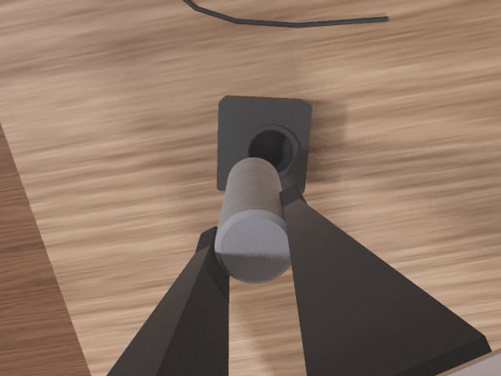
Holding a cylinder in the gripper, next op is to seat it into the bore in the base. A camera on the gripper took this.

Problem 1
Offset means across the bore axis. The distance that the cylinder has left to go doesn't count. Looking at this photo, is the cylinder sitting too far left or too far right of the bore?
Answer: It's sitting too far left.
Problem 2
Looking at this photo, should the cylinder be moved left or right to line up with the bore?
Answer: It should be moved right.
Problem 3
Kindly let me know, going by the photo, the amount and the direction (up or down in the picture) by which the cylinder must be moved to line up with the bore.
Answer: Up, 6 mm
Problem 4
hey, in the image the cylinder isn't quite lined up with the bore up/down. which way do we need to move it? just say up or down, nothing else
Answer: up
